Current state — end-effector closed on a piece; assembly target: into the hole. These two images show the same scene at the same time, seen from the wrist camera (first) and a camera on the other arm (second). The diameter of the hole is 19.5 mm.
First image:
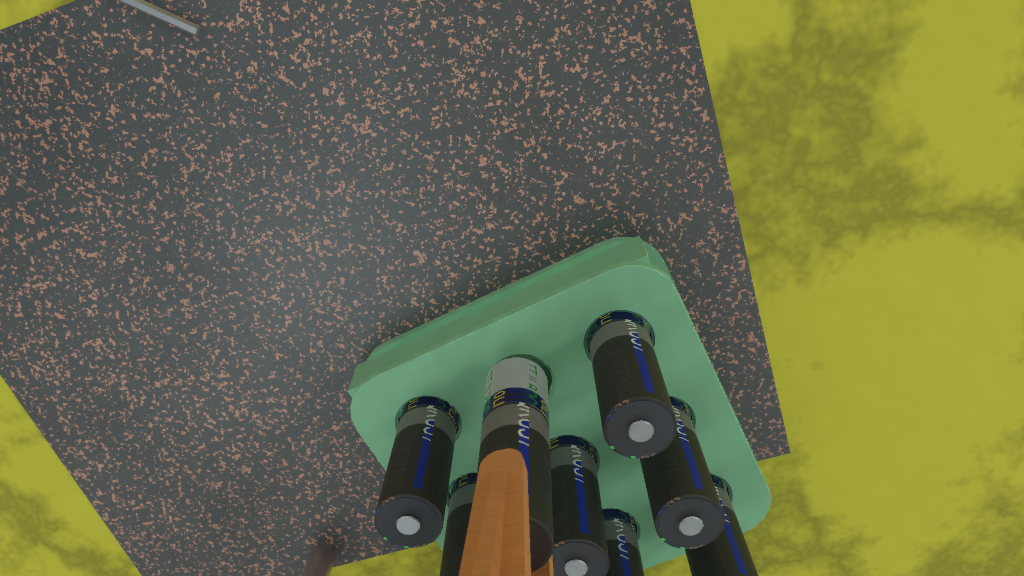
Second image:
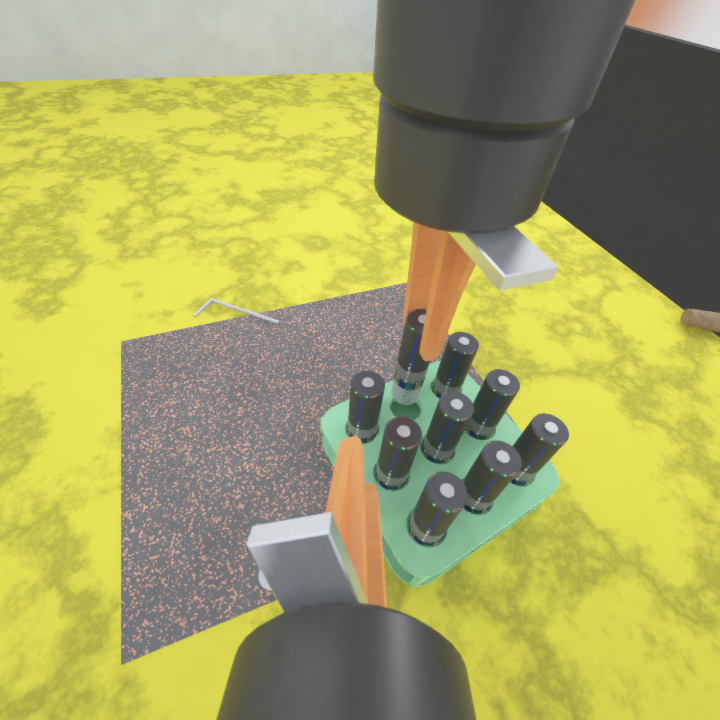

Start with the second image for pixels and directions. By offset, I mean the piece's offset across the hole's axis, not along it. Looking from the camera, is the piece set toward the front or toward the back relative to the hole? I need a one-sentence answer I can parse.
It is set toward the back.

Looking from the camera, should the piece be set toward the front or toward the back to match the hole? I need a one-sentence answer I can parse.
It should be set toward the front.

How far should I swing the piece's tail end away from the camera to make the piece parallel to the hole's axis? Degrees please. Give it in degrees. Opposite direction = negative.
+2

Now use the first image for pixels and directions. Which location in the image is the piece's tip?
(516, 383)

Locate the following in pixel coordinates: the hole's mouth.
(521, 384)

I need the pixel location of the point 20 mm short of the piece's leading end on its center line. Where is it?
(515, 423)

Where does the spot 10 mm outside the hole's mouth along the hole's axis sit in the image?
(521, 401)

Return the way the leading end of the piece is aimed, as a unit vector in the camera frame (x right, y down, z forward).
[0.02, -0.44, 0.90]

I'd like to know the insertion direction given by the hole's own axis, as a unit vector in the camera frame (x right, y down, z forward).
[0.02, -0.41, 0.91]

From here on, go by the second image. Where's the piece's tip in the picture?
(405, 393)

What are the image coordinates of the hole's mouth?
(406, 407)

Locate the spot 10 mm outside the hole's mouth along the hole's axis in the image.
(408, 398)

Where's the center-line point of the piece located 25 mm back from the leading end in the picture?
(411, 368)

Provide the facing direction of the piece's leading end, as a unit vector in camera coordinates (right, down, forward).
[-0.05, 0.64, 0.77]

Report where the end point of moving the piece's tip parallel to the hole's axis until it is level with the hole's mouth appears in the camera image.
(403, 400)

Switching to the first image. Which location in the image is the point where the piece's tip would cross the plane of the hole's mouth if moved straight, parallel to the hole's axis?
(517, 369)
